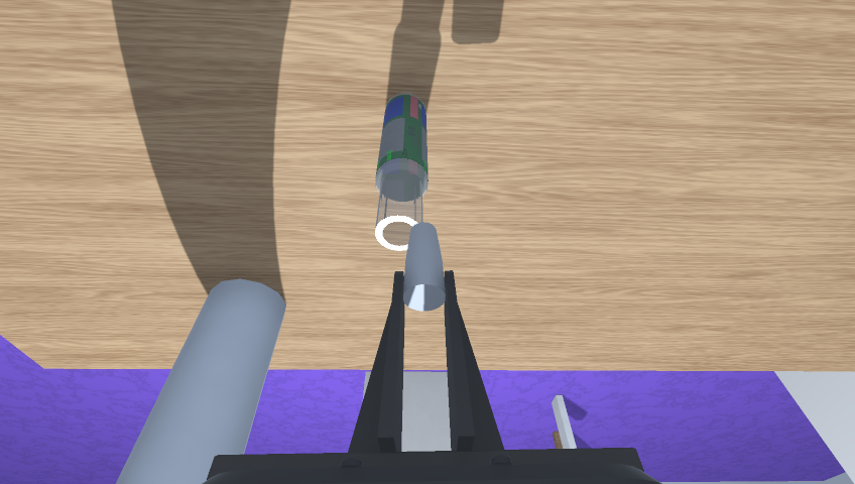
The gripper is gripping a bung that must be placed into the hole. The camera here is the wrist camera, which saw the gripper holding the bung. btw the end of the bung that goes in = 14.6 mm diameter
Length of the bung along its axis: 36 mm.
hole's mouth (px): (399, 234)
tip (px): (423, 231)
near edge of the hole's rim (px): (399, 221)
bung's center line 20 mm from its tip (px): (423, 266)
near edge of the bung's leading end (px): (424, 222)
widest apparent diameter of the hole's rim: 33 px
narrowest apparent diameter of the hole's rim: 24 px
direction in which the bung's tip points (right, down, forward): [-0.02, -0.69, 0.72]
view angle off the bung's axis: 42 degrees
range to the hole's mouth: 18.2 cm
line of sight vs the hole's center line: 43 degrees
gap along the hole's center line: 10.9 mm
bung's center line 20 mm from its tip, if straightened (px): (423, 266)
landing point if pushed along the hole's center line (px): (423, 215)
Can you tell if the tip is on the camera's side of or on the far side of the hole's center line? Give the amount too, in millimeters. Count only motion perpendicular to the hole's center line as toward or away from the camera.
11.6 mm to the camera's side
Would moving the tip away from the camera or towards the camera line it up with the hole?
away
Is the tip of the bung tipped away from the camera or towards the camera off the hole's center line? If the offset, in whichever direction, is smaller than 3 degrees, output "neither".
neither
